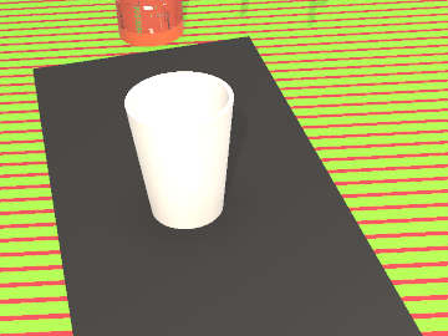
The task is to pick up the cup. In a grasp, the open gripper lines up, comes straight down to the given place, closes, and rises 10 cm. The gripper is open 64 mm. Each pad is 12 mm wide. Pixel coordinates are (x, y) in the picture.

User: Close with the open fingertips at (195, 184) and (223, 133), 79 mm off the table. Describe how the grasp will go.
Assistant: A finger hits the cup on the way in.
